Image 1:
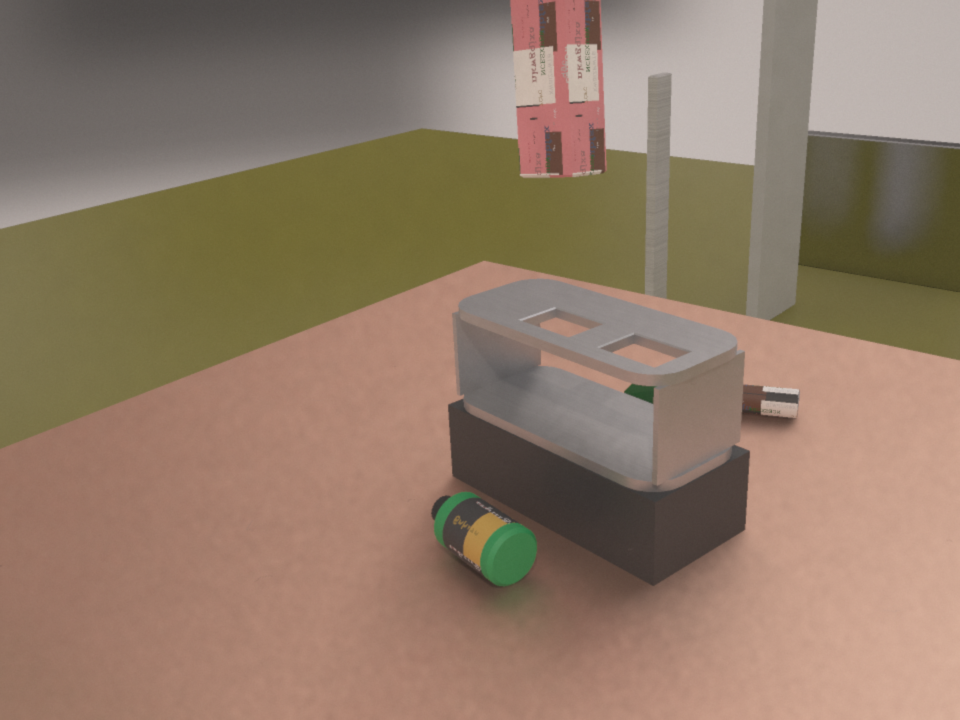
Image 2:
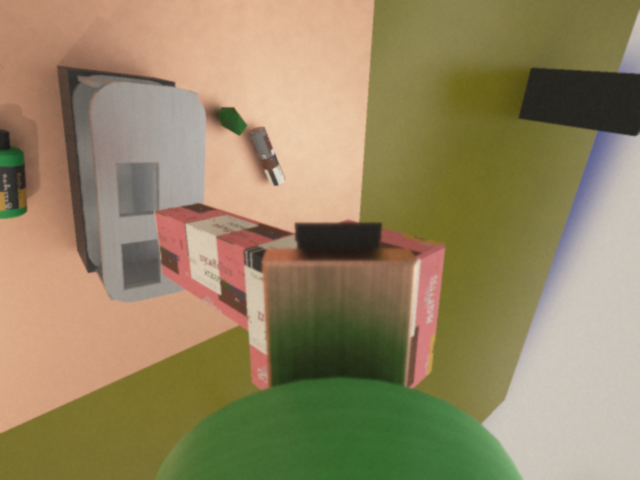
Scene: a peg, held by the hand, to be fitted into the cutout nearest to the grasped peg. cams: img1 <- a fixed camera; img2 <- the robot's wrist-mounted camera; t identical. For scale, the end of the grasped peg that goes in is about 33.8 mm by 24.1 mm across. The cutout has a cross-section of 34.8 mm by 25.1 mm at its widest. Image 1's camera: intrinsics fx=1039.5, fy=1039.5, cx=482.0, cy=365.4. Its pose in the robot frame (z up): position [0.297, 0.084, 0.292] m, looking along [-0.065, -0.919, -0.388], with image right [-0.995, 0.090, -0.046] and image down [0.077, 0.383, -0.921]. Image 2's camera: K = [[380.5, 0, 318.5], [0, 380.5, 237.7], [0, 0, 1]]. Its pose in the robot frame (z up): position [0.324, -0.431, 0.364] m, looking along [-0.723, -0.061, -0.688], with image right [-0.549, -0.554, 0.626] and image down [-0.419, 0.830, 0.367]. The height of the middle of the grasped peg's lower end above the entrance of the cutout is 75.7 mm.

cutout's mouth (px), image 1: (561, 321)
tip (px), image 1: (563, 175)
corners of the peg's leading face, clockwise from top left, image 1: (523, 177), (554, 173), (603, 173), (572, 177)
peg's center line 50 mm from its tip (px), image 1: (558, 66)
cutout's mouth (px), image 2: (139, 189)
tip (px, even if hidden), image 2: (180, 237)
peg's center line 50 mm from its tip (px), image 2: (233, 262)
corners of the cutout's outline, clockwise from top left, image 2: (116, 164), (158, 163), (159, 212), (120, 216)
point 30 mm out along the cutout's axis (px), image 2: (154, 203)
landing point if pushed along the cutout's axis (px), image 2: (137, 195)
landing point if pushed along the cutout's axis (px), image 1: (565, 324)

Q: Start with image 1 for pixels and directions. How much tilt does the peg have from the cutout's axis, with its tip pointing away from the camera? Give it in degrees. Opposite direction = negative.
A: -9

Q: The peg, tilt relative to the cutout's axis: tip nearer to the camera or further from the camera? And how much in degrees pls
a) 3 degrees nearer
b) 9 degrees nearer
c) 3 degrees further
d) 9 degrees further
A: b

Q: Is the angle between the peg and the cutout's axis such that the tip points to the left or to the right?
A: right

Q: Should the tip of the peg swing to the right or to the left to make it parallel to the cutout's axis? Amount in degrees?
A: left, 2 degrees

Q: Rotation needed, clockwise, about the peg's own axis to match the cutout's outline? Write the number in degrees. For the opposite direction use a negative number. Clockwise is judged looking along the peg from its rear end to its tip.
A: +3

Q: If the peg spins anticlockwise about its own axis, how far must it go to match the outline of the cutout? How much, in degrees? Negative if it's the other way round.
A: -3

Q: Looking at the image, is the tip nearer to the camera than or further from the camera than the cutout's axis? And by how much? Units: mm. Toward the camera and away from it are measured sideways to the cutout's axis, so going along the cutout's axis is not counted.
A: nearer, 3.8 mm
